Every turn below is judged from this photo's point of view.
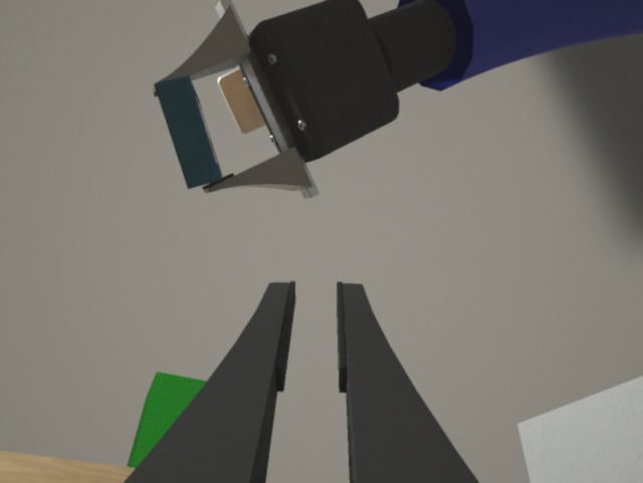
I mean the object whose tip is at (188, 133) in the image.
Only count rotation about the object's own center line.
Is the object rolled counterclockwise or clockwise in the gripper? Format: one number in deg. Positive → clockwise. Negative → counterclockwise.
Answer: 10
